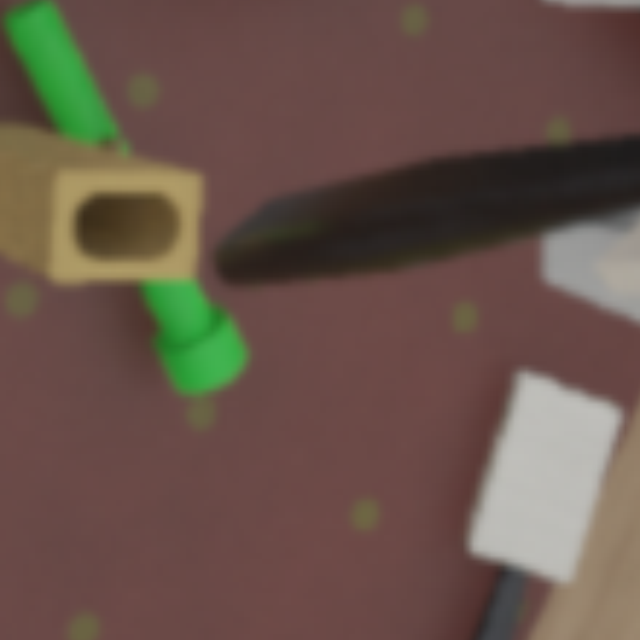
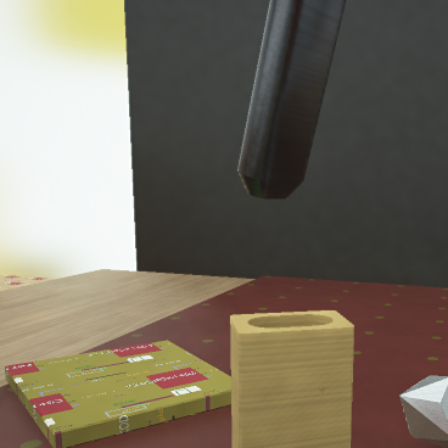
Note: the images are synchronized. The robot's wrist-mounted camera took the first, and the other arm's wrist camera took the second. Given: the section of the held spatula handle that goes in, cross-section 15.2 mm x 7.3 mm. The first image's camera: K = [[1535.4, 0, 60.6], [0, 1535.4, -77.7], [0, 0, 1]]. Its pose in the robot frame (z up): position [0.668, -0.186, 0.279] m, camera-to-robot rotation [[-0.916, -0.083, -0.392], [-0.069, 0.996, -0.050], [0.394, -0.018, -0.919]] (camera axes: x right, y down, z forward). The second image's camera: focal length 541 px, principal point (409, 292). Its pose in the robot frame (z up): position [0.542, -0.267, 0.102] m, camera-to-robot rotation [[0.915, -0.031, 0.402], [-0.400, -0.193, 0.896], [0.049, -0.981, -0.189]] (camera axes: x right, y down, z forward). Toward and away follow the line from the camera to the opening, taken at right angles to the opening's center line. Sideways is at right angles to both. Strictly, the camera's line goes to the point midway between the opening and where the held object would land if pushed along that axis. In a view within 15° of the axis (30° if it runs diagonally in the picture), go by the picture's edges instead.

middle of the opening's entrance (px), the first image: (127, 226)
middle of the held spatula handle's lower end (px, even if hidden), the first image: (250, 243)
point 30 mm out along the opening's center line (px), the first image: (227, 263)
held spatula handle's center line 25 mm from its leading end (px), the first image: (325, 230)
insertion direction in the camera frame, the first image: [-0.39, 0.02, 0.92]
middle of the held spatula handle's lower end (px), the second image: (267, 195)
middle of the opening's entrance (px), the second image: (291, 320)
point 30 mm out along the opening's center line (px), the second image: (292, 179)
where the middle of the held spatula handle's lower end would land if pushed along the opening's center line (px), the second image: (267, 324)
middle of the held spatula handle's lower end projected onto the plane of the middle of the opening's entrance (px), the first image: (160, 213)
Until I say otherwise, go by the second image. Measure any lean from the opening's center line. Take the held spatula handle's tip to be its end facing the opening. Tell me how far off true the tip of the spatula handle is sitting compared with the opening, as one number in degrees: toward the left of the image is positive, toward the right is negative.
12°
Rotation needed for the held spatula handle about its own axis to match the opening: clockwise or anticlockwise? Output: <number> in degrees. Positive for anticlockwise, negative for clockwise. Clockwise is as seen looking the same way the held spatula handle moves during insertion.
-37
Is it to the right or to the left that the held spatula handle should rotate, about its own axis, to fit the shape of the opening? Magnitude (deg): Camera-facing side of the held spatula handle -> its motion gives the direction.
37° left
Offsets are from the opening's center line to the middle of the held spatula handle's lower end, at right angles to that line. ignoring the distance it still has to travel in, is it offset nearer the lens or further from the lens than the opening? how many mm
nearer the lens, 2.9 mm
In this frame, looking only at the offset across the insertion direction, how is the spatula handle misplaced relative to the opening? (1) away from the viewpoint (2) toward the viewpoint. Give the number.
2
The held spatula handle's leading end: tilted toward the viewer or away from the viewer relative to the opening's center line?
away
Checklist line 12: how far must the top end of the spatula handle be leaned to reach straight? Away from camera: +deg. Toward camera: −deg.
12°
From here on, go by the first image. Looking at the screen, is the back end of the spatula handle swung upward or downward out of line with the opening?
upward
